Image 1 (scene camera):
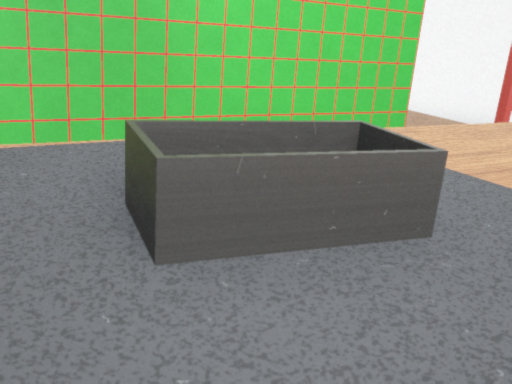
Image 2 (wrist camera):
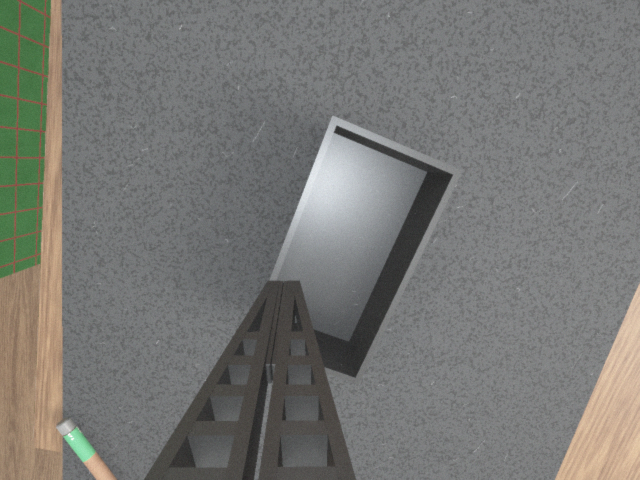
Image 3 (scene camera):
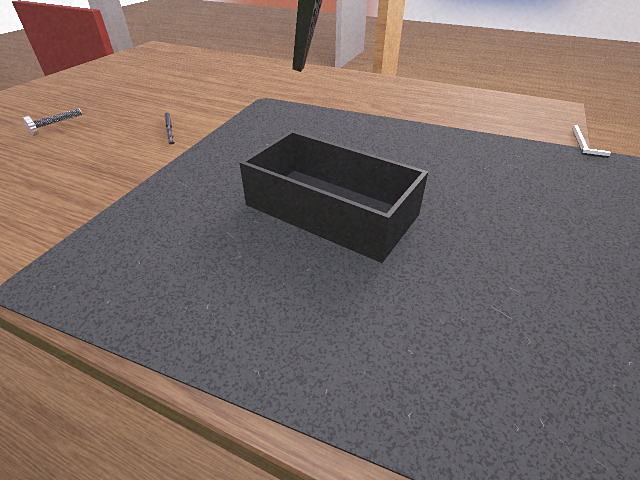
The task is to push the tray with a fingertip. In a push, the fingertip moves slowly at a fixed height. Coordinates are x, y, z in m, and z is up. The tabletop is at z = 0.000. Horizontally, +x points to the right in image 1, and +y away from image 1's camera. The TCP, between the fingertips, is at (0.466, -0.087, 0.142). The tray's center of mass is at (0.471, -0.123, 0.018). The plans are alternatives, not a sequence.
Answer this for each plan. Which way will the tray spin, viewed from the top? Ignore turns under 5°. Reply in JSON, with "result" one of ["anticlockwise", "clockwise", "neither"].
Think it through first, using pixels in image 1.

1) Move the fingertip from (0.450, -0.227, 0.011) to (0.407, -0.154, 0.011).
Center of mass: (278, 189)
Path: (232, 288) to (151, 212)
Looking along the push, its line passes 0.070 m left of the center of mass.
Pushing on the left turns it clockwise.
Answer: {"result": "clockwise"}

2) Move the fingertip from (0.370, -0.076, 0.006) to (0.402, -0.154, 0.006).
Center of mass: (278, 189)
Path: (116, 173) to (140, 220)
Looking along the push, its line passes 0.076 m right of the center of mass.
Pushing on the right turns it counterclockwise.
Answer: {"result": "anticlockwise"}
